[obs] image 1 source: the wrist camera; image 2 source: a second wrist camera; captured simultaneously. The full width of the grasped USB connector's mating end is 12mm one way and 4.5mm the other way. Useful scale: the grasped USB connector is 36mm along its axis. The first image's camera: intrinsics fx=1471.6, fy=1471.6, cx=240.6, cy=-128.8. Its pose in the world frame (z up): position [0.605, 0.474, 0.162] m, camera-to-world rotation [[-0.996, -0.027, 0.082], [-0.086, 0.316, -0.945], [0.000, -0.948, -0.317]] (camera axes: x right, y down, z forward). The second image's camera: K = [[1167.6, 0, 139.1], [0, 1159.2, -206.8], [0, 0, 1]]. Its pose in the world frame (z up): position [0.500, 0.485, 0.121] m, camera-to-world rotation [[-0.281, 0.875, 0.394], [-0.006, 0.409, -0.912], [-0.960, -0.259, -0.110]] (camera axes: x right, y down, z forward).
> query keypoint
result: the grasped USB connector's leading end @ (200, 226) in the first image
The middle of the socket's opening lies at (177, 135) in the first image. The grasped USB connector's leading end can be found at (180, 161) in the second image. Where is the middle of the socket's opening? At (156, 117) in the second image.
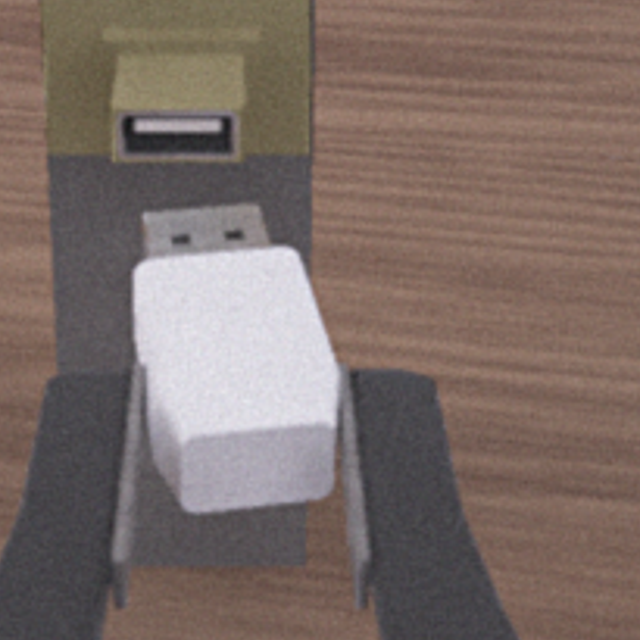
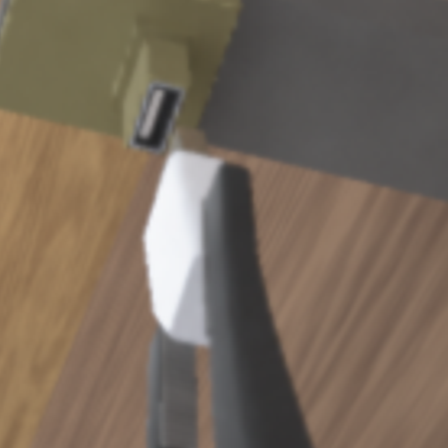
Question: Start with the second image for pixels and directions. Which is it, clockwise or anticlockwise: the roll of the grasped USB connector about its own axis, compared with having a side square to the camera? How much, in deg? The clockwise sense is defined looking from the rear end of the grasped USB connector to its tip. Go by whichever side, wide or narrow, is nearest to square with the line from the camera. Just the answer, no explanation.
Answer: clockwise, 27 degrees
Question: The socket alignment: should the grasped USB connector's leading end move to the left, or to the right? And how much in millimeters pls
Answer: left, 3.3 mm
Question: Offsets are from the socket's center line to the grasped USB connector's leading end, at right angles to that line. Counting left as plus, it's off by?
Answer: -3.3 mm
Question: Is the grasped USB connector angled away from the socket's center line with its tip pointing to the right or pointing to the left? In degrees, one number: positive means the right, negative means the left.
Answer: -4
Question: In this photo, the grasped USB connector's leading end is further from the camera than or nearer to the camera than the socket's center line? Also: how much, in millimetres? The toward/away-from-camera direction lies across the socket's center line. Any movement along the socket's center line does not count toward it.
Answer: nearer, 1.9 mm
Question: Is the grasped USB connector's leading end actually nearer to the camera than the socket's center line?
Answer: yes
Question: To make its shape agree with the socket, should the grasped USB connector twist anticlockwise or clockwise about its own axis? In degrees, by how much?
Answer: 0 degrees
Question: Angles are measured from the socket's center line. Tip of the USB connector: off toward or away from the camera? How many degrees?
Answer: Away, 8°
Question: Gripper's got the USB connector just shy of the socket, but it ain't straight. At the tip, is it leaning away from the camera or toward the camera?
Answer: Away
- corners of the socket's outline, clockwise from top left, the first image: (121, 115), (233, 115), (233, 155), (123, 155)
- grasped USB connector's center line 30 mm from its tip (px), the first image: (247, 420)
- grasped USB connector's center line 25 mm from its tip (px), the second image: (199, 253)
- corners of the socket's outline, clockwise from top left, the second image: (153, 84), (181, 90), (160, 150), (132, 144)
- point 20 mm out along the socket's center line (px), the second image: (161, 195)
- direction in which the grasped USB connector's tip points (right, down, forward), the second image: [-0.07, -0.19, 0.98]
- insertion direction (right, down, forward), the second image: [-0.02, -0.33, 0.94]
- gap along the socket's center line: 14.7 mm
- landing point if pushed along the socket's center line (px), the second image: (175, 107)
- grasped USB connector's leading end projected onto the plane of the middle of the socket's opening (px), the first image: (203, 154)
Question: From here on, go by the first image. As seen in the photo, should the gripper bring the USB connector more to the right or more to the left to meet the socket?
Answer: It should bring it more to the left.
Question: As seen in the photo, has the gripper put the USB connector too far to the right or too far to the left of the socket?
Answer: It has put it too far to the right.
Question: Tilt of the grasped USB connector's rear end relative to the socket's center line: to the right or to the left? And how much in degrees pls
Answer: right, 9 degrees
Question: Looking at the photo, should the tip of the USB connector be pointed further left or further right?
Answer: It should be pointed further right.
